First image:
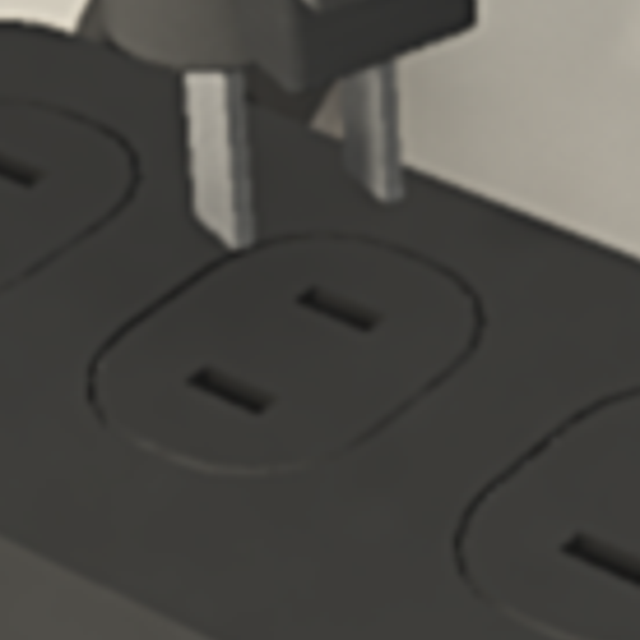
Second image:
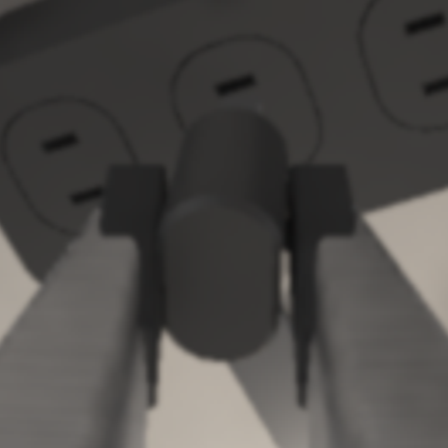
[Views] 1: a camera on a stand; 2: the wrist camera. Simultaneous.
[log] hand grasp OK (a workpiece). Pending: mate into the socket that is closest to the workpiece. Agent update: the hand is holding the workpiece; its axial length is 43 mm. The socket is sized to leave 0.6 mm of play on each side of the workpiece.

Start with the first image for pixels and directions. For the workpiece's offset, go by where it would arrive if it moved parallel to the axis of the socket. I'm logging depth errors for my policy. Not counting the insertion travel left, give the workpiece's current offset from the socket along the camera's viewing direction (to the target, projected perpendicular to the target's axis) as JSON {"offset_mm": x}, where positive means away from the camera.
{"offset_mm": 2.0}

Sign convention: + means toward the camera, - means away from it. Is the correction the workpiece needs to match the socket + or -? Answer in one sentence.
The correction is +.

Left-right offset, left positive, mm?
-1.9 mm

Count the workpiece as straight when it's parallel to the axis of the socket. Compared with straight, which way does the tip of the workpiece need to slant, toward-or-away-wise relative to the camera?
Away from the camera

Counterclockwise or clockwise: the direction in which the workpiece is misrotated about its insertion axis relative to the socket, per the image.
clockwise

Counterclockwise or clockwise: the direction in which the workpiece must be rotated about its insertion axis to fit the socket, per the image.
counterclockwise
